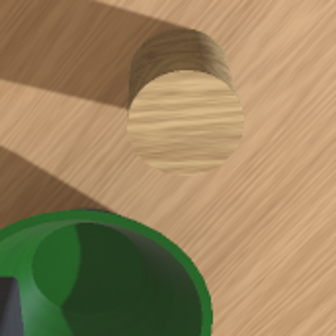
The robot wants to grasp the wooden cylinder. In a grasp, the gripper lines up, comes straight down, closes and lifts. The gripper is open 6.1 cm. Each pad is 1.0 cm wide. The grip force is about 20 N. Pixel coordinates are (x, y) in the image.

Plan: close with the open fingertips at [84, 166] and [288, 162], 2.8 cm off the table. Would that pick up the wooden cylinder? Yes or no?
No
